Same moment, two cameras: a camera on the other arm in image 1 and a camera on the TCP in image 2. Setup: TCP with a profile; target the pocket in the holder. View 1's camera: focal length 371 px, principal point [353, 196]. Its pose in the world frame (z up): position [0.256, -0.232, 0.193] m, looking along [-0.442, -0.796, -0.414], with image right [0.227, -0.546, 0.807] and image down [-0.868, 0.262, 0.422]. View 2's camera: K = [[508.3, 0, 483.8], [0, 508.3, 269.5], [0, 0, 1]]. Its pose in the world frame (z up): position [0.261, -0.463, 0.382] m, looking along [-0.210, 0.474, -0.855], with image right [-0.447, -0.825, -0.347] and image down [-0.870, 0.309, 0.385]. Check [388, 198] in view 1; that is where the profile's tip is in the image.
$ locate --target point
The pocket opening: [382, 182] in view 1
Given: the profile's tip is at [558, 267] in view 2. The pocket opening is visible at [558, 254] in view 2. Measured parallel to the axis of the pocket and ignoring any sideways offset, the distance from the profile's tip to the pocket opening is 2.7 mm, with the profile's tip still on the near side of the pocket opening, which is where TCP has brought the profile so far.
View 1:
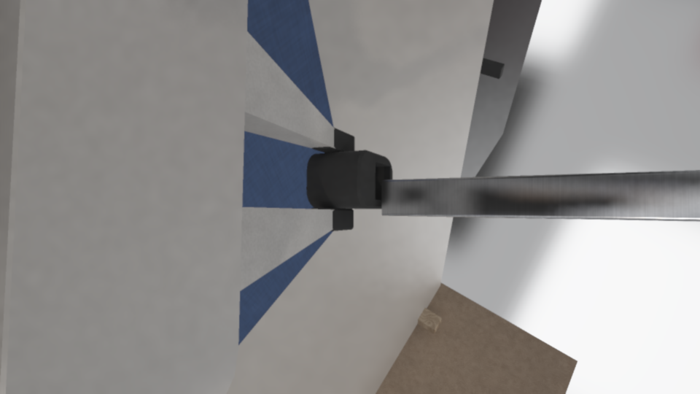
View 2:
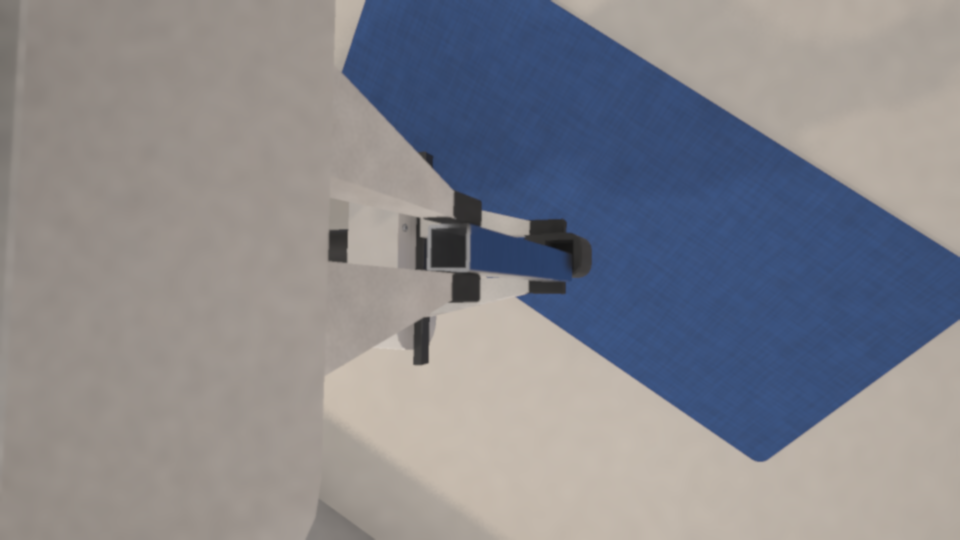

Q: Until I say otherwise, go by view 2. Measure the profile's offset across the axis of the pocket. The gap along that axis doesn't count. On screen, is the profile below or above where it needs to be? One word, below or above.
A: below
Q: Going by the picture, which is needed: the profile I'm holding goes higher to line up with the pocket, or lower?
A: higher
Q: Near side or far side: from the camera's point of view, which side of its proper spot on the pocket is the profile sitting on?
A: Near side
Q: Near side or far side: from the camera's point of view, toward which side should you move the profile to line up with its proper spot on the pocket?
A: Far side
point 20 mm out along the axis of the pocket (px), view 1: [427, 180]
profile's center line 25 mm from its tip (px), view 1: [446, 198]
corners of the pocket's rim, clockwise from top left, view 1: [375, 161], [390, 166], [389, 200], [375, 199]
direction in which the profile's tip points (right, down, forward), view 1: [-0.88, 0.01, 0.48]
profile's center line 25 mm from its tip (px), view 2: [543, 264]
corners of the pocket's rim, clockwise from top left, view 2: [544, 240], [573, 239], [573, 269], [544, 269]
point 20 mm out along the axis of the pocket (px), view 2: [547, 251]
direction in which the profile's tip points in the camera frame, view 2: [0.41, 0.05, 0.91]
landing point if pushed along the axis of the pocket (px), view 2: [559, 267]
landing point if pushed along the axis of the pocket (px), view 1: [383, 198]
